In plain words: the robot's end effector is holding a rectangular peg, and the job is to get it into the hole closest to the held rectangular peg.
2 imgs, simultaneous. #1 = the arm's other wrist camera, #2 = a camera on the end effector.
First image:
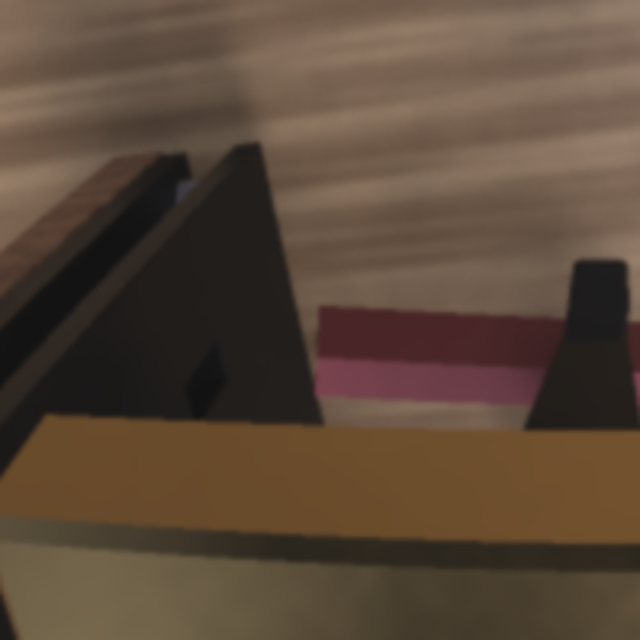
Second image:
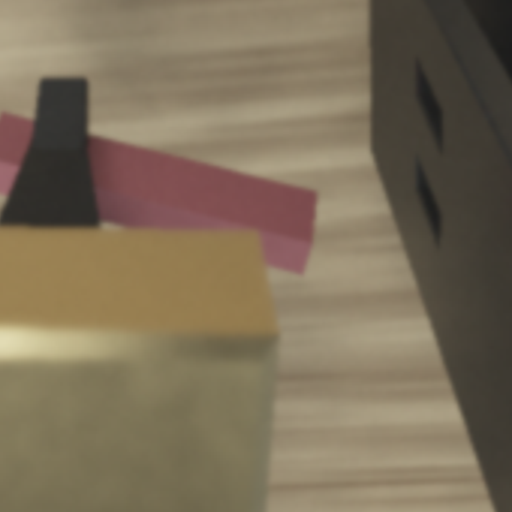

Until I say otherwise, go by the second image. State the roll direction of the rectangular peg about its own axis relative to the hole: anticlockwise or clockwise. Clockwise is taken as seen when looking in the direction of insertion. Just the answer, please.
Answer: anticlockwise
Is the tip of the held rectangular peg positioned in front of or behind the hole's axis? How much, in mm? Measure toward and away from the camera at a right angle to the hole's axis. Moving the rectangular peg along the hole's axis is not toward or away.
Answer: behind, 1.7 mm
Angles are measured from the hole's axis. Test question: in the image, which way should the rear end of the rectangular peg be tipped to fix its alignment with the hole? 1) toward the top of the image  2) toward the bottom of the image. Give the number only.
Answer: 2
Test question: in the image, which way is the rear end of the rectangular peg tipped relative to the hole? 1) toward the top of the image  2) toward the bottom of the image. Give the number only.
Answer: 1
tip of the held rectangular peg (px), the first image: [317, 349]
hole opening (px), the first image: [208, 383]
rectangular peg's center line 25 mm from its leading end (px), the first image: [517, 359]
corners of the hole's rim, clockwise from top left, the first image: [218, 340], [228, 378], [197, 428], [186, 388]
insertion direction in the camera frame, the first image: [-0.99, 0.11, 0.10]
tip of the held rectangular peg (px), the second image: [311, 232]
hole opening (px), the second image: [427, 200]
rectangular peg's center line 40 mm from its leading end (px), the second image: [33, 160]
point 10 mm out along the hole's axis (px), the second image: [351, 206]
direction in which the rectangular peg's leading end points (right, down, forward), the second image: [0.95, 0.23, -0.19]
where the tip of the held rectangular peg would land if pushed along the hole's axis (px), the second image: [427, 223]
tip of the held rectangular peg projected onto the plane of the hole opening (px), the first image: [200, 360]
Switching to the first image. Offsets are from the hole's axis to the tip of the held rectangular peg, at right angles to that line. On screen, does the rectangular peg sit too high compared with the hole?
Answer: Yes
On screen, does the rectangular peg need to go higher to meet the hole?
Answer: No
